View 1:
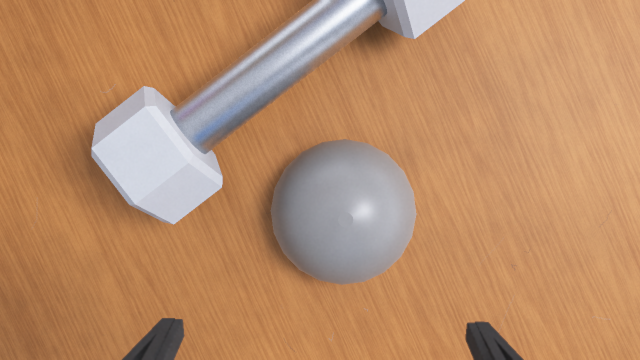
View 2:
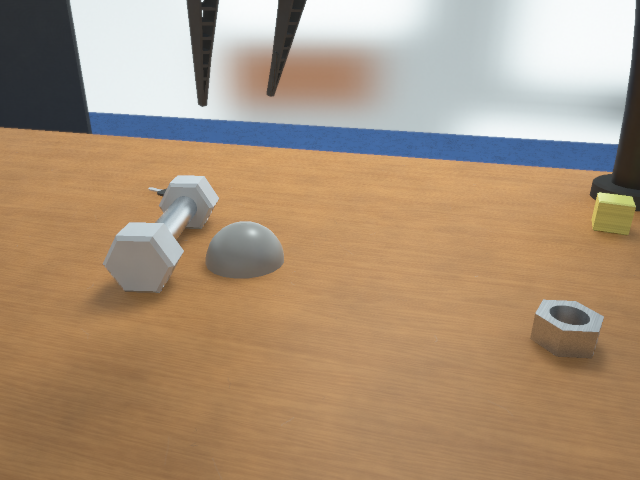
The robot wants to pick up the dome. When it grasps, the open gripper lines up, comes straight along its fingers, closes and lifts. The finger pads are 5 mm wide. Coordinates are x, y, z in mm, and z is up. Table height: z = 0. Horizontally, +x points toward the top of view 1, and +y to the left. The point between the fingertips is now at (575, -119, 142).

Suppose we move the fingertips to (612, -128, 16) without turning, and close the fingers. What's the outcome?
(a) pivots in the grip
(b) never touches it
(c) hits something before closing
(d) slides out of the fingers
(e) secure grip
d

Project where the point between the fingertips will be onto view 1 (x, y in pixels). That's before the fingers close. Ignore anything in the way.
(345, 159)

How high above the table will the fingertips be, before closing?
16 mm

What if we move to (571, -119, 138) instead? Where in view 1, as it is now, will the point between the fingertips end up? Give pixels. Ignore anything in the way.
(324, 340)

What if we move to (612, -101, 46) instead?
(278, 161)

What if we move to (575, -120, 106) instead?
(328, 288)
